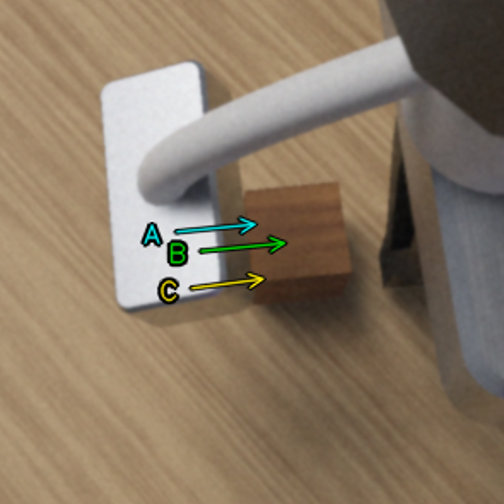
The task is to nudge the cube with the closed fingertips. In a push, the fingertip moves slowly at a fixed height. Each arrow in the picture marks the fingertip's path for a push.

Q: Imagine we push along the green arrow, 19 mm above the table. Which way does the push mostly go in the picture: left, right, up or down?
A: right

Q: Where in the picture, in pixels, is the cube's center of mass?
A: [294, 244]

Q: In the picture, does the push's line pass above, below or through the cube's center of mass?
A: Through it

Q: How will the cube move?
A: It slides along with almost no turn.
